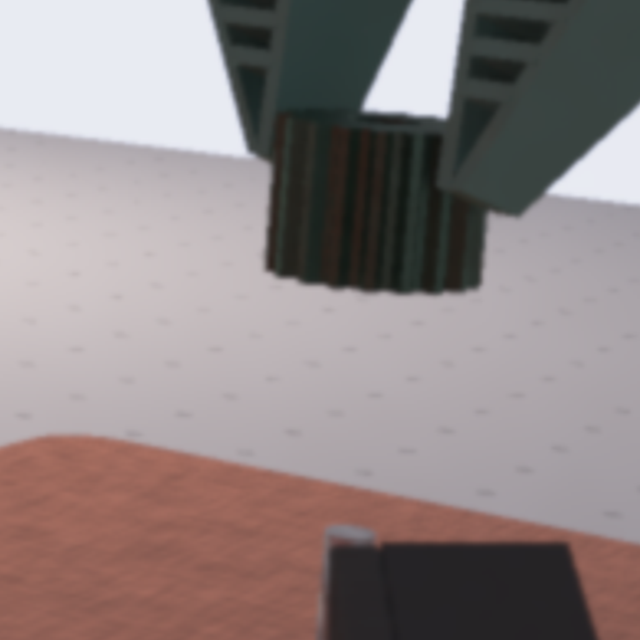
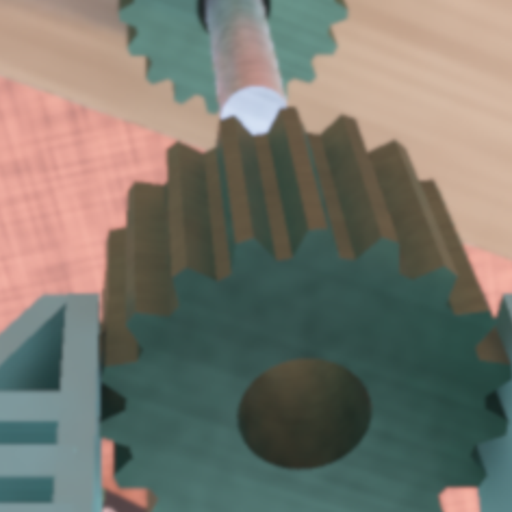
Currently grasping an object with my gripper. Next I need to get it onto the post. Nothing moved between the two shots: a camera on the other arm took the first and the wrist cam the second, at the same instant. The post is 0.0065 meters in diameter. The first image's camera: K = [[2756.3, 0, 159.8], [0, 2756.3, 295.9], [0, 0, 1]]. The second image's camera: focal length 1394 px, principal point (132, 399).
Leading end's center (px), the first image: (372, 276)
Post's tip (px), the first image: (350, 531)
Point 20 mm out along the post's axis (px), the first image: (363, 375)
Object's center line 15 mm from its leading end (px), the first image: (382, 155)
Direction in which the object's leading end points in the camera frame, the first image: [-0.07, 0.98, 0.16]
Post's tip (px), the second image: (255, 118)
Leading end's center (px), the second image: (278, 273)
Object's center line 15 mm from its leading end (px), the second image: (297, 380)
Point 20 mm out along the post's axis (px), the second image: (272, 210)
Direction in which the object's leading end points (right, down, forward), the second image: [0.00, -0.55, 0.83]
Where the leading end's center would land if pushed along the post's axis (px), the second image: (248, 111)
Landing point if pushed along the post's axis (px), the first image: (350, 533)
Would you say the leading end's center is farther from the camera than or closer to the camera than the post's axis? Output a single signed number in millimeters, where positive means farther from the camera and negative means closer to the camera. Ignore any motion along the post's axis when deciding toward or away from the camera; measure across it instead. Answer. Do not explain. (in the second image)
-0.9
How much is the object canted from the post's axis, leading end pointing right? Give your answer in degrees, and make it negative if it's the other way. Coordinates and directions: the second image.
0
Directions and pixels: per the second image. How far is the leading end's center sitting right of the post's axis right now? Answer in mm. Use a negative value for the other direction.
-0.5
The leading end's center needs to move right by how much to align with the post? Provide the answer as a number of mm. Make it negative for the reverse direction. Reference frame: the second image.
+0.5
